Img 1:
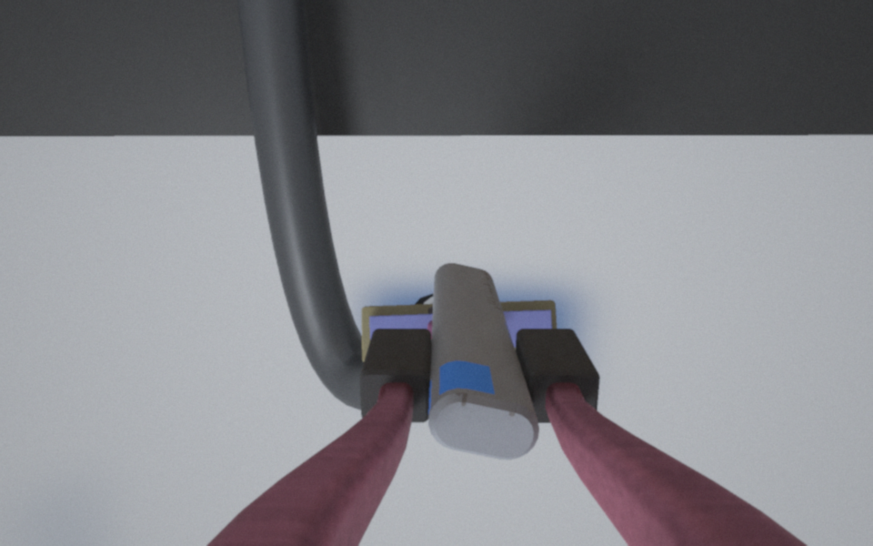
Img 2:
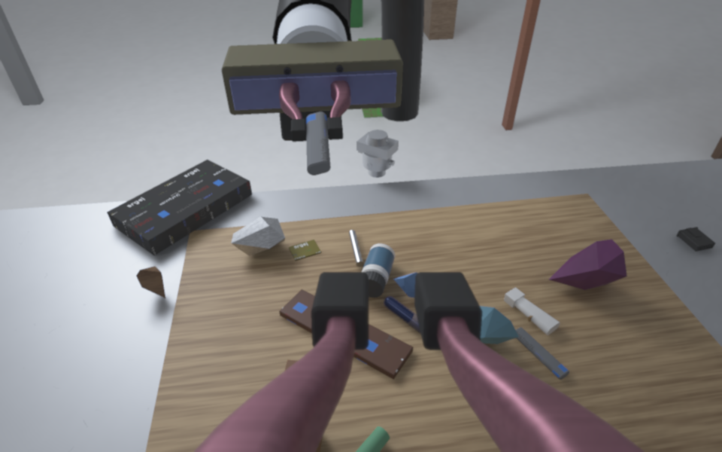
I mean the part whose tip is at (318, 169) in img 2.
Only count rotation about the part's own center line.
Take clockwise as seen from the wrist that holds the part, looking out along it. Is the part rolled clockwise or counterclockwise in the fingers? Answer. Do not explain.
Clockwise
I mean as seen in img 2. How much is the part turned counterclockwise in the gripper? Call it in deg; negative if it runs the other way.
13
